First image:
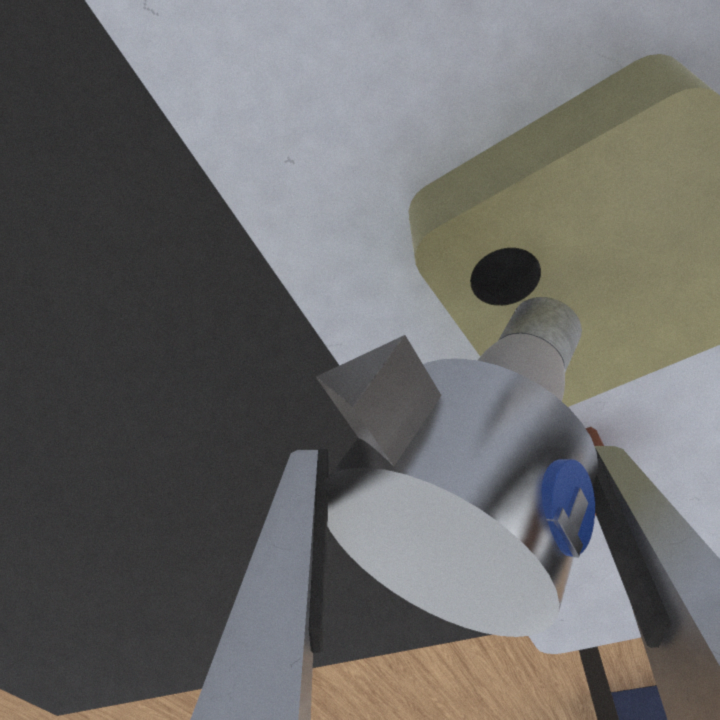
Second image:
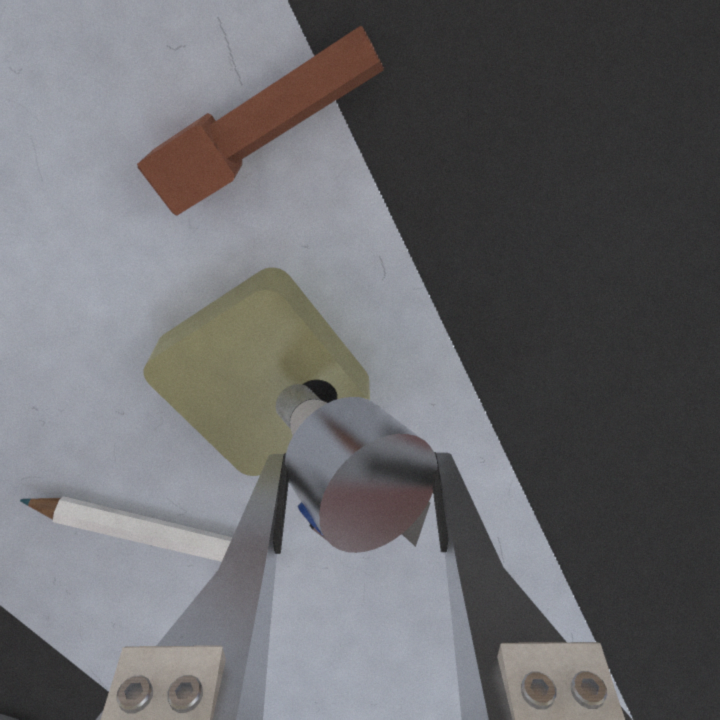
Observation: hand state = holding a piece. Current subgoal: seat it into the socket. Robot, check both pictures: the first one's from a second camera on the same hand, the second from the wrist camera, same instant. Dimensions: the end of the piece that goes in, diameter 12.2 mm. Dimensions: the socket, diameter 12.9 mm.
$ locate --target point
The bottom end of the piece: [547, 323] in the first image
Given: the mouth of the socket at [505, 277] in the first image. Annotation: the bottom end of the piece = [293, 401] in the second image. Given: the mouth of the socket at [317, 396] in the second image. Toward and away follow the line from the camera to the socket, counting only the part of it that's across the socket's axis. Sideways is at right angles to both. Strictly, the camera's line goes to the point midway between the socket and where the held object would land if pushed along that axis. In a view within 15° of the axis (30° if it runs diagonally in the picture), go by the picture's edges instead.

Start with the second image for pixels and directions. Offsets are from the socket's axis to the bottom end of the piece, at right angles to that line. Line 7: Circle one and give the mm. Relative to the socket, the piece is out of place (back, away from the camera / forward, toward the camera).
Forward, toward the camera, 3.1 mm
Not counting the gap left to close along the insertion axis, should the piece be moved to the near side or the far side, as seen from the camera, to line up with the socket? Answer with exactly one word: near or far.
far
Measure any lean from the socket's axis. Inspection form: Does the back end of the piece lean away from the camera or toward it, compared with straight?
The back end leans 9.2° toward the camera.
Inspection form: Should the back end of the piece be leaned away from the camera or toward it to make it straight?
The back end should be leaned 9.2° away from the camera.
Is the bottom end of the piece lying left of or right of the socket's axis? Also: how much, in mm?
left, 7.1 mm
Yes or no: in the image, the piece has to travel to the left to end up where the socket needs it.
No
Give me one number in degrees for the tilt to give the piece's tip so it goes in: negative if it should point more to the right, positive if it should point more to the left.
-28.9°
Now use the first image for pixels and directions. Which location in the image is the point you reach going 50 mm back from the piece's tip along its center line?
[430, 554]
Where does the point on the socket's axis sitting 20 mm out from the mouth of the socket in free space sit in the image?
[528, 349]
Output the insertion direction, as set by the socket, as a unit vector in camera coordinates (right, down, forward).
[-0.02, -0.67, 0.74]
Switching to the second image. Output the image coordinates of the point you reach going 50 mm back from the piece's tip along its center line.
[380, 493]
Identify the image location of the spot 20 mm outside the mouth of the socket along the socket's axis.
[313, 436]
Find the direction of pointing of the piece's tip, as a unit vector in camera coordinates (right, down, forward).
[-0.50, -0.40, 0.77]
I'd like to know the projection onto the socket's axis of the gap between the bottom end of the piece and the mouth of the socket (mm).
8.4 mm
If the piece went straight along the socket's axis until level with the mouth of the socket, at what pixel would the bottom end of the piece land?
[295, 385]
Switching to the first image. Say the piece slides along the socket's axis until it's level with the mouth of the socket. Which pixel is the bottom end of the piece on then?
[537, 295]
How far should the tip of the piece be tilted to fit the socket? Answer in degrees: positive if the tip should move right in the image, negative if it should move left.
-28.8°
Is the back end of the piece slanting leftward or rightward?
It slants leftward.
